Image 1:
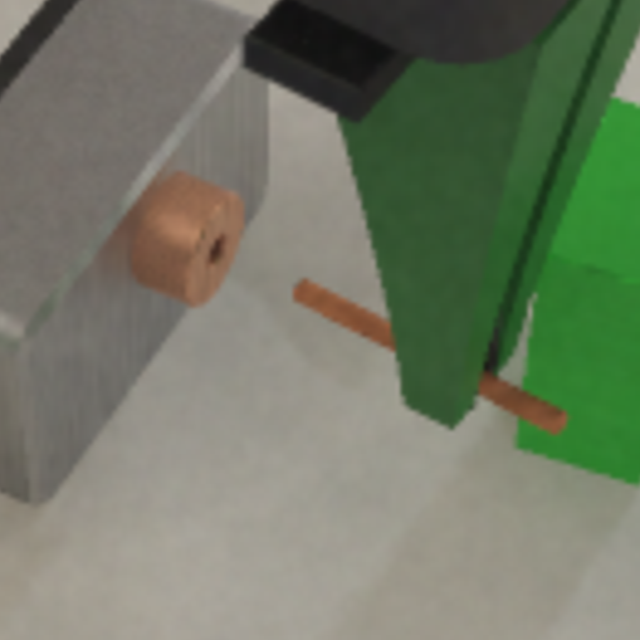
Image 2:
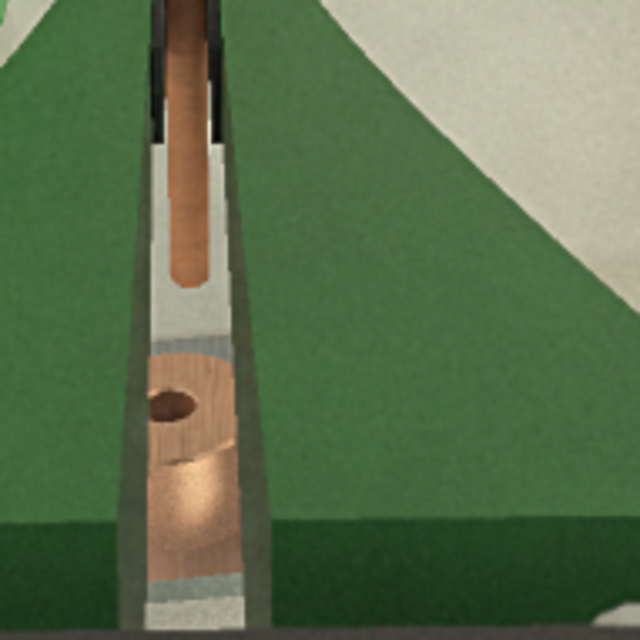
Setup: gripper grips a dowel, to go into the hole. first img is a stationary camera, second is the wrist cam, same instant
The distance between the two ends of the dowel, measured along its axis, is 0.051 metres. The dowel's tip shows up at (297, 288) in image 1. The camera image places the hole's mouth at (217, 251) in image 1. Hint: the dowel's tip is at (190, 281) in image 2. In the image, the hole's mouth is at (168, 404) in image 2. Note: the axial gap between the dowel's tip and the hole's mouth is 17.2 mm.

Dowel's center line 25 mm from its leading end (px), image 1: (426, 354)
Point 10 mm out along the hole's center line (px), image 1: (270, 273)
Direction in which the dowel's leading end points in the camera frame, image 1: [-0.85, -0.47, 0.23]
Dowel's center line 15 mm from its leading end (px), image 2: (187, 149)
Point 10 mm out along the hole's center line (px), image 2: (158, 322)
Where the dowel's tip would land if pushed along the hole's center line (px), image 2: (206, 426)
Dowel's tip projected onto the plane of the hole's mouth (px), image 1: (205, 249)

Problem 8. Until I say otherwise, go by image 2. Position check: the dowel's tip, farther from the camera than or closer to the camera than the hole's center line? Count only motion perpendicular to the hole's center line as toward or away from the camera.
Closer

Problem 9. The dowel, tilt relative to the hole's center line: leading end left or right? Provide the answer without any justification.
Left

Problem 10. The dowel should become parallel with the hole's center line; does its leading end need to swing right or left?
Right

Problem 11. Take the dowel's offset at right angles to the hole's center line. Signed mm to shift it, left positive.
3.8 mm

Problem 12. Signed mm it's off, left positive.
-3.8 mm
